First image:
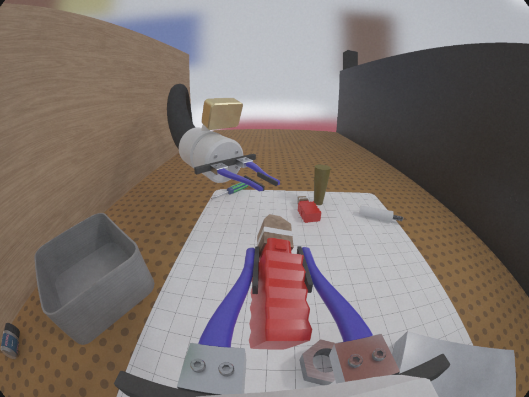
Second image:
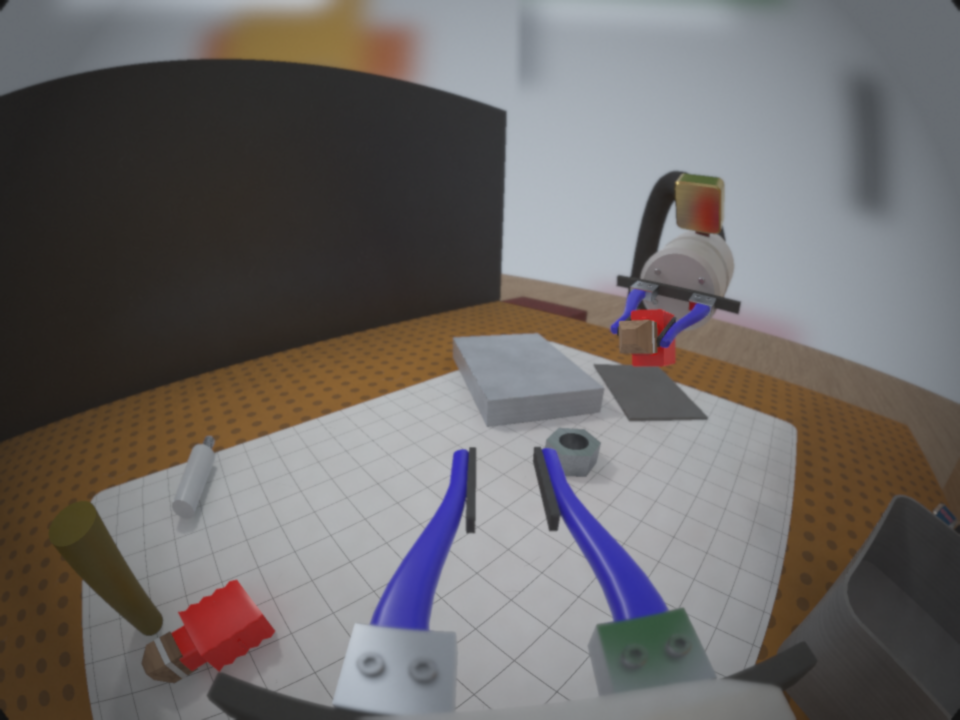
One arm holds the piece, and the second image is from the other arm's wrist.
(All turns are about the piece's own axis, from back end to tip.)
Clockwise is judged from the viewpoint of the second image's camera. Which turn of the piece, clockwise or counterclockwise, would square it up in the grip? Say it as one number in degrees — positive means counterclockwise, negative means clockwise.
-15
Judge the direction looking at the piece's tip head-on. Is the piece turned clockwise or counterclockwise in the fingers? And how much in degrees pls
Counterclockwise, 15 degrees
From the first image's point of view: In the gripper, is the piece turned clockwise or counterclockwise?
Clockwise
